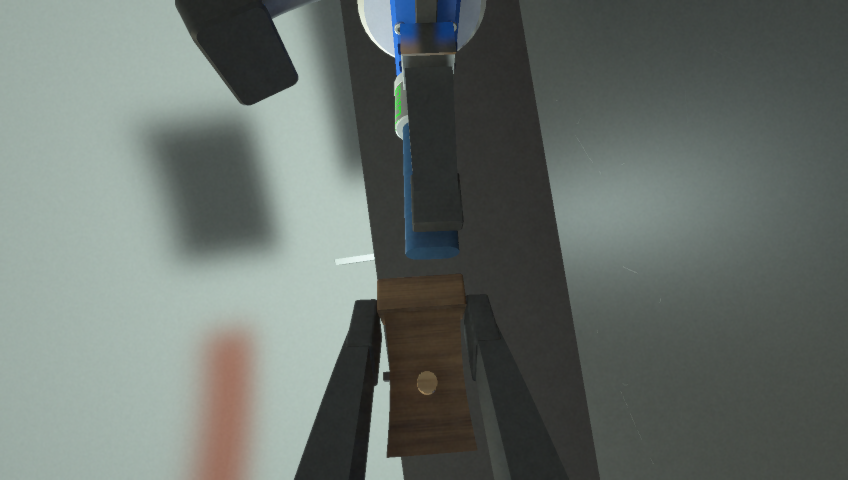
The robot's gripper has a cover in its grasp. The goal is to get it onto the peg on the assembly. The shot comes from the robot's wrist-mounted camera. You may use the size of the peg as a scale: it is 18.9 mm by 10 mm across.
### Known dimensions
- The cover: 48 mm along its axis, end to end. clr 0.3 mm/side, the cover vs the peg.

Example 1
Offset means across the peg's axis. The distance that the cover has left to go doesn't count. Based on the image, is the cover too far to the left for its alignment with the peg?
Yes
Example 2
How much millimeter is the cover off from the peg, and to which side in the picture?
5 mm to the left
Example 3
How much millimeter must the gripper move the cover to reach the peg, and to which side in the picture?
5 mm to the right
